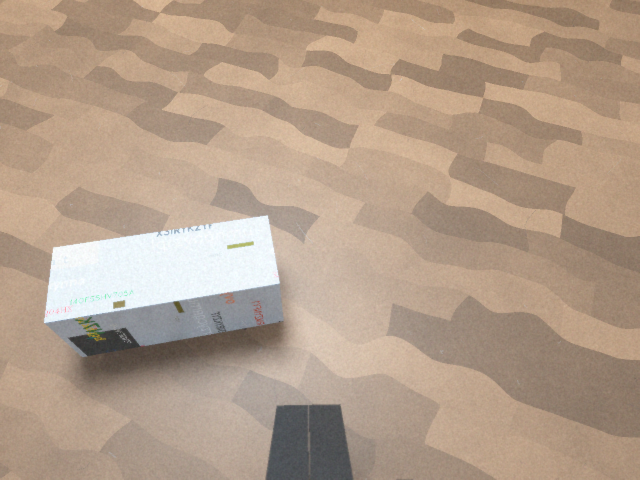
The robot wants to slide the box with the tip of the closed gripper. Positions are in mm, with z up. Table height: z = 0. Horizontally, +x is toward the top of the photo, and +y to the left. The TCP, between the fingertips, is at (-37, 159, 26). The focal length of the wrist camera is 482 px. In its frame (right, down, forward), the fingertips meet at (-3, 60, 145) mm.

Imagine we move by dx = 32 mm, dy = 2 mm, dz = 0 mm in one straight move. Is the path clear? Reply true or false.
true
